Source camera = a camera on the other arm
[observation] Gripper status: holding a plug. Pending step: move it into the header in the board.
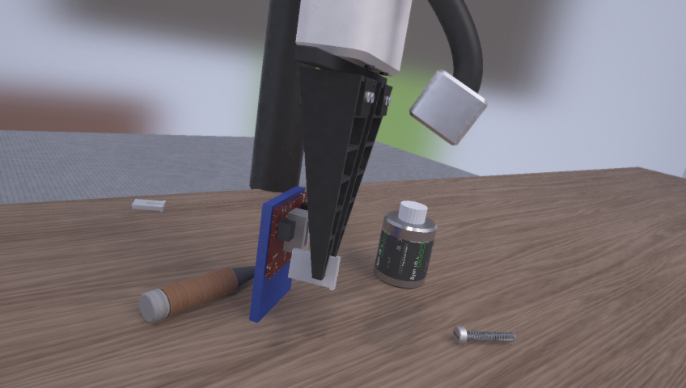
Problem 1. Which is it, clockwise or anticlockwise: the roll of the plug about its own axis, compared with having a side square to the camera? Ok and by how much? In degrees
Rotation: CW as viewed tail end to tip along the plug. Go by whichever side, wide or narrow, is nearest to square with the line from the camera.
Anticlockwise, 13°
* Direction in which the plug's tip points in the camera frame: [-0.95, -0.18, 0.26]
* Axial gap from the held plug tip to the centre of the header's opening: 2.4 mm
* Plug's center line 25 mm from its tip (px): (332, 272)
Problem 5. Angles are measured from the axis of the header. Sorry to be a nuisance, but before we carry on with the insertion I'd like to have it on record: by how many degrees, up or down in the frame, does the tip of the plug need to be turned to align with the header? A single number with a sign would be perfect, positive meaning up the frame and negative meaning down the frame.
+3°
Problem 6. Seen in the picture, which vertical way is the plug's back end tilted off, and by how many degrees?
Up, 3°
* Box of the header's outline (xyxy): [303, 219, 310, 247]
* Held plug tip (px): (291, 262)
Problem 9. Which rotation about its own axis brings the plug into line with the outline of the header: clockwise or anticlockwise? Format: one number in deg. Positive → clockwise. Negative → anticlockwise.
-13
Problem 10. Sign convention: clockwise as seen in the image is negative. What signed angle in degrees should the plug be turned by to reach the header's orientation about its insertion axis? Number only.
13
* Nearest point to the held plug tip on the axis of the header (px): (310, 234)
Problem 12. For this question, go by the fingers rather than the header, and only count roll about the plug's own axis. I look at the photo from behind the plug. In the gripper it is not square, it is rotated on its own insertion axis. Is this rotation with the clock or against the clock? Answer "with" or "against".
with
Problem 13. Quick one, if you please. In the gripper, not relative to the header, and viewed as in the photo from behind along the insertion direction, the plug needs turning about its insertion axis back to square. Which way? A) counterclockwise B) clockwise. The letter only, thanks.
A
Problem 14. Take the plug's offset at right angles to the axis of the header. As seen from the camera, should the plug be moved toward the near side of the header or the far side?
far
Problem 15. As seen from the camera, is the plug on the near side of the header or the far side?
near
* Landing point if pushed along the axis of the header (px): (287, 261)
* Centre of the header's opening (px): (306, 233)
